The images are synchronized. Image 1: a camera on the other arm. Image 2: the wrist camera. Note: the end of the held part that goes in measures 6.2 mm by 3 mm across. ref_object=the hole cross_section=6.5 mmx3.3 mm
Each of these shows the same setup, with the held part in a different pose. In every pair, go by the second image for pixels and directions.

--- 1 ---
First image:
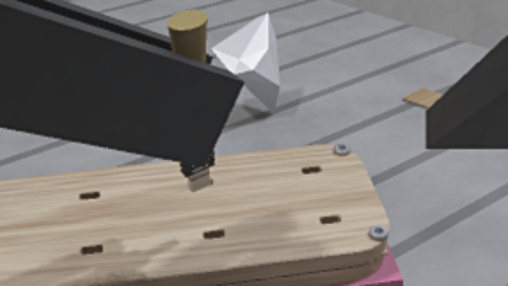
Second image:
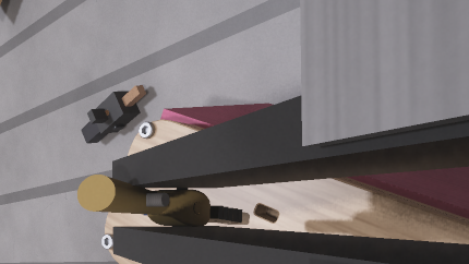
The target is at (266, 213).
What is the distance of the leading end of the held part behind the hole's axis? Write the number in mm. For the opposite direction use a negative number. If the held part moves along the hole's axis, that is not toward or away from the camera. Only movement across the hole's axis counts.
-3

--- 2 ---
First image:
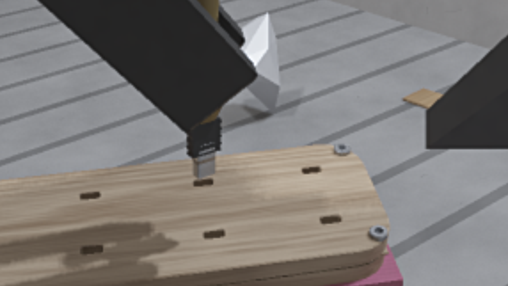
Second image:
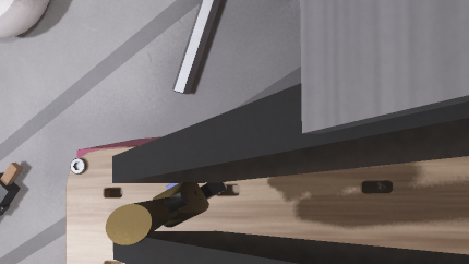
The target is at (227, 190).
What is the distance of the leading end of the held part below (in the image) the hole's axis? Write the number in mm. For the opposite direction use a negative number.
1

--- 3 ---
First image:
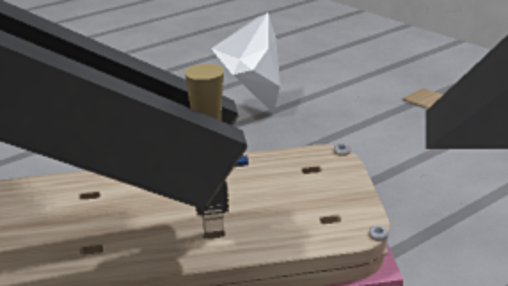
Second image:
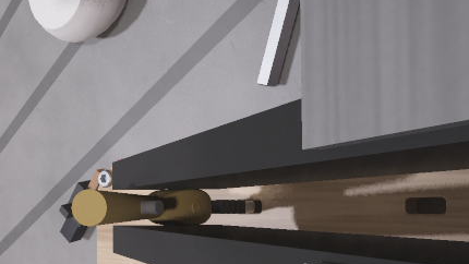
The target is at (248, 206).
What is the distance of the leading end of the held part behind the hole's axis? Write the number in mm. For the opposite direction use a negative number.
0

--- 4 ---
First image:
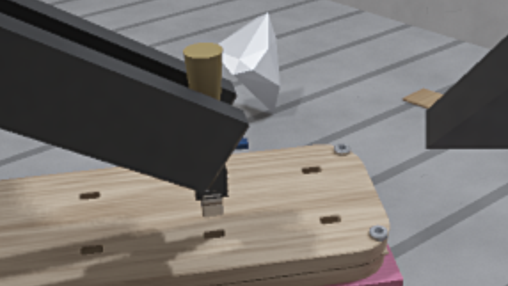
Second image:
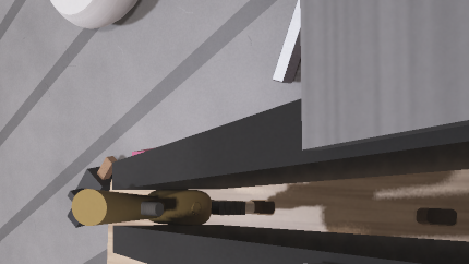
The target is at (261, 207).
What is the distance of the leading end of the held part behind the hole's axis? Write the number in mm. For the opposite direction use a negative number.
0

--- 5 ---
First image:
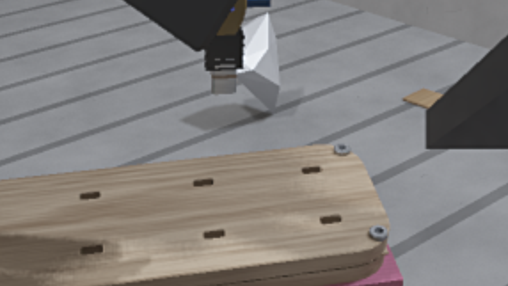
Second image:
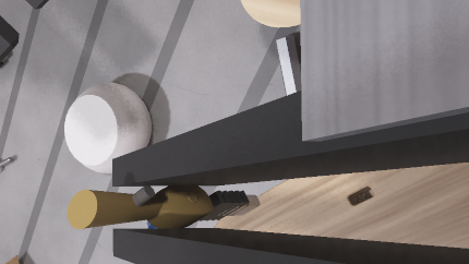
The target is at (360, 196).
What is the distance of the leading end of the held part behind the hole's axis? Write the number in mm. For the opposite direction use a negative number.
4

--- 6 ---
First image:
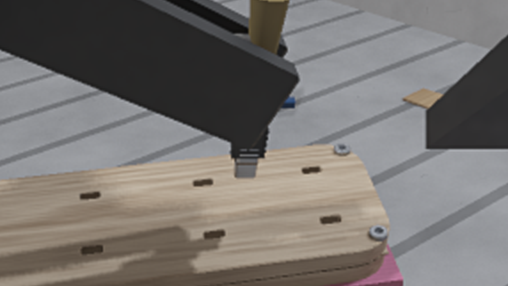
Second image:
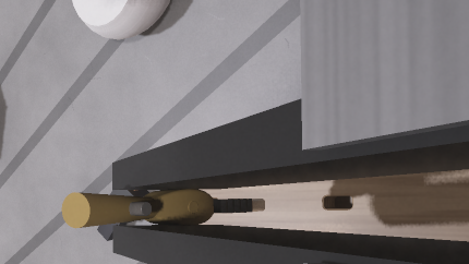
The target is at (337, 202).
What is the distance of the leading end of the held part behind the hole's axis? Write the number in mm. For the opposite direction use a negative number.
10
